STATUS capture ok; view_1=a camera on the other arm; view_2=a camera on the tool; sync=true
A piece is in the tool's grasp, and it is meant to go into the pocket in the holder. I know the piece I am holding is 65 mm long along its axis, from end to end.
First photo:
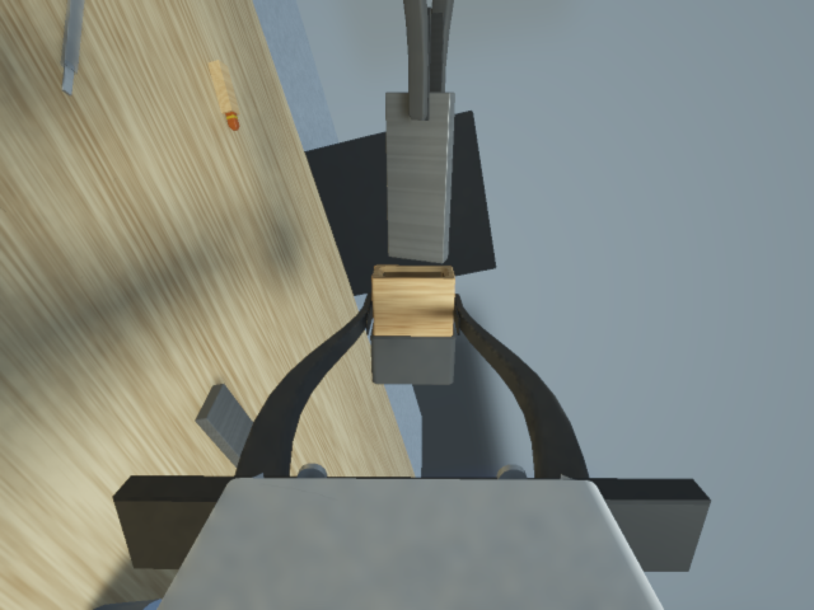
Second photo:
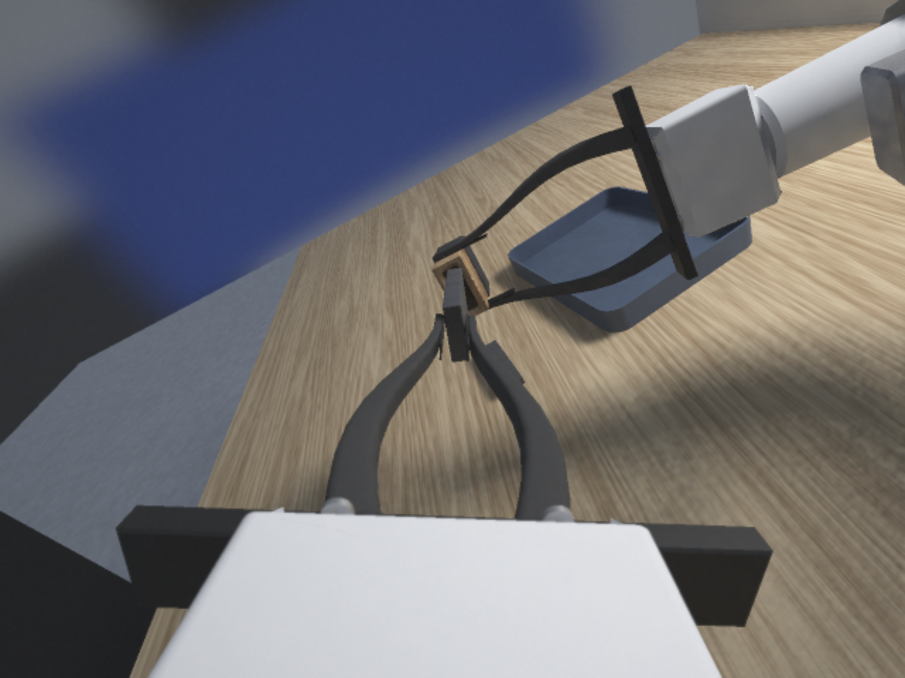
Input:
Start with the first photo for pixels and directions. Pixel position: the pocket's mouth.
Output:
(413, 271)
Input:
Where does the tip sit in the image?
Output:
(417, 257)
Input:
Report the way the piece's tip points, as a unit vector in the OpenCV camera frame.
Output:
[-0.01, 0.91, 0.42]
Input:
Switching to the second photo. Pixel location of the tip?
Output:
(457, 290)
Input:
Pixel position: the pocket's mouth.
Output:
(460, 290)
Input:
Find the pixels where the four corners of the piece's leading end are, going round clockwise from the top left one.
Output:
(448, 270), (460, 268), (466, 310), (454, 312)
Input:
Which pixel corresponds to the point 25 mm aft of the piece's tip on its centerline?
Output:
(457, 304)
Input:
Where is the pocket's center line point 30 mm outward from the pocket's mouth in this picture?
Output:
(458, 307)
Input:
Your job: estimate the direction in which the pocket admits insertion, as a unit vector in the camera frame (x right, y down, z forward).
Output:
[0.04, -0.37, 0.93]
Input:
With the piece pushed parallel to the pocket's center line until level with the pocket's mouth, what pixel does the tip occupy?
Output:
(458, 287)
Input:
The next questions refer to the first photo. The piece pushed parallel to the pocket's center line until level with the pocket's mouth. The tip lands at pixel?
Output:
(417, 271)
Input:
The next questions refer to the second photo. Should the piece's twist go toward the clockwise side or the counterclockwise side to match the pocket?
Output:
counterclockwise
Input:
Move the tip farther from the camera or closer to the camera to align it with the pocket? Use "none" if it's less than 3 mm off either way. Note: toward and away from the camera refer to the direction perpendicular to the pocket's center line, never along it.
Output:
none
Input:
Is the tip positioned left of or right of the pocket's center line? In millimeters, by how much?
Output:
1.6 mm left
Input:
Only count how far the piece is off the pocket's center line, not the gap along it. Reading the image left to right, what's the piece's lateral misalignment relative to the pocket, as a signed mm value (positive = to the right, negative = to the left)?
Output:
-1.6 mm
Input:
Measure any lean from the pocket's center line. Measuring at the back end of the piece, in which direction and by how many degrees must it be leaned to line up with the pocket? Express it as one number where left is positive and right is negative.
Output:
+2°
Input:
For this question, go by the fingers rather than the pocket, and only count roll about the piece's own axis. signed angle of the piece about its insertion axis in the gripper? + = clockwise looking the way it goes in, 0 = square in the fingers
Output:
-11°
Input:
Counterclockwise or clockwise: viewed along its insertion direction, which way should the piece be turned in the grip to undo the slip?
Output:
It should be turned clockwise in the grip.
